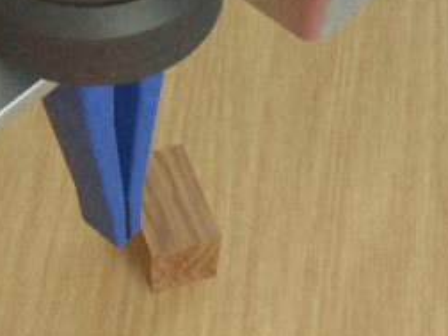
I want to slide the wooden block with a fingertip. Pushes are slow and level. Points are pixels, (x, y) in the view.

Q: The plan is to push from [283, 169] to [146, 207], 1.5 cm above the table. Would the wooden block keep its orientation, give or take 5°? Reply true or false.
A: false

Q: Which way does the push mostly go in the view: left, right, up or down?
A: left
